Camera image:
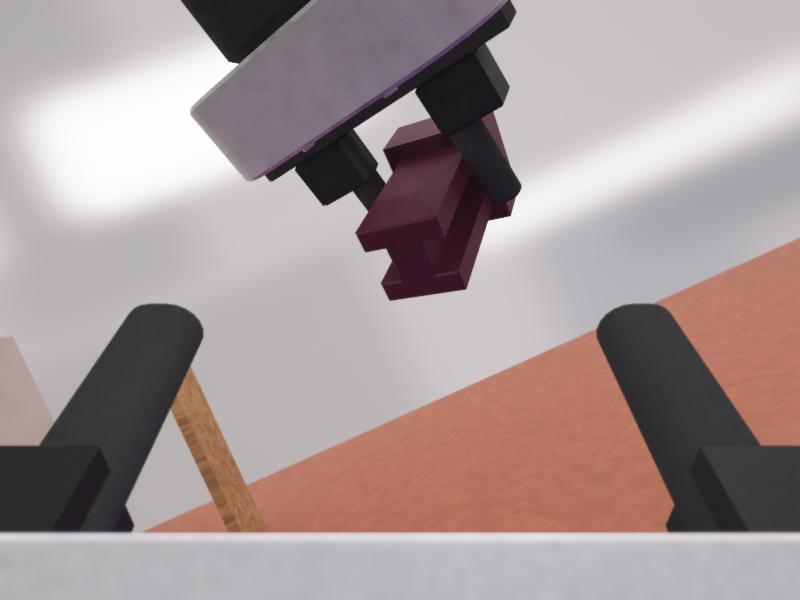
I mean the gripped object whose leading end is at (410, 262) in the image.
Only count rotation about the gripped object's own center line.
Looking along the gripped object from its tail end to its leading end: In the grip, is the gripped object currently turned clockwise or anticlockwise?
Anticlockwise
